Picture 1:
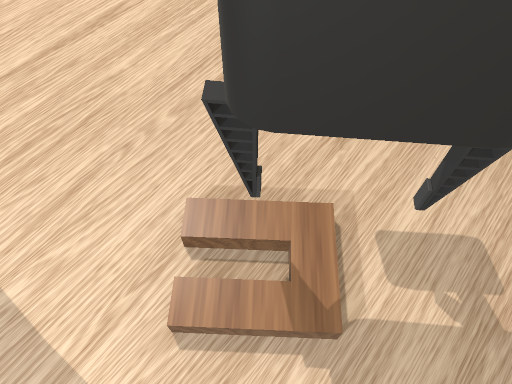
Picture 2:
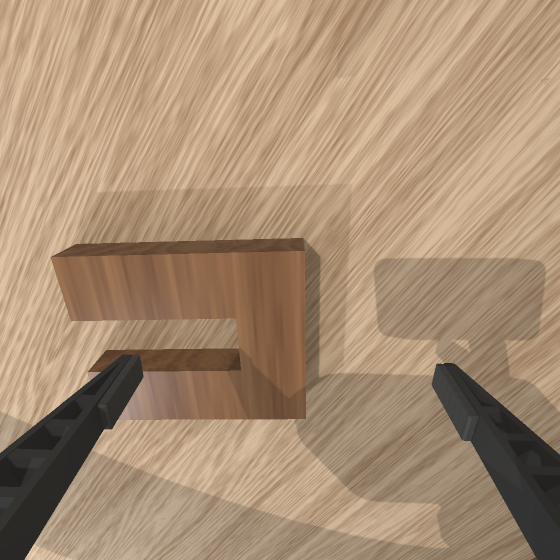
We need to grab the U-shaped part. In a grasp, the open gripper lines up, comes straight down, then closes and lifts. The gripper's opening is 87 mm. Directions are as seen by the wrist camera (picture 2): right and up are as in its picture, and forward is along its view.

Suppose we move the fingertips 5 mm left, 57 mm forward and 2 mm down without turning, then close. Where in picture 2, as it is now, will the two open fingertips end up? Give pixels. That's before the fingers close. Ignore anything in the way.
(181, 338) and (367, 343)

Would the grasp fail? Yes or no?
No
